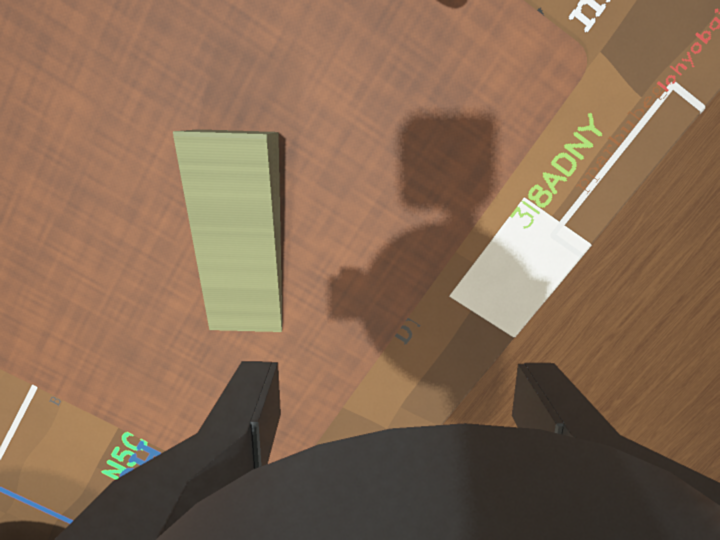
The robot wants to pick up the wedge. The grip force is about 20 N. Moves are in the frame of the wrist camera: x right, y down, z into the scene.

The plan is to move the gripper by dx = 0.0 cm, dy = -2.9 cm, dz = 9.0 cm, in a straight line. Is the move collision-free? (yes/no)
yes
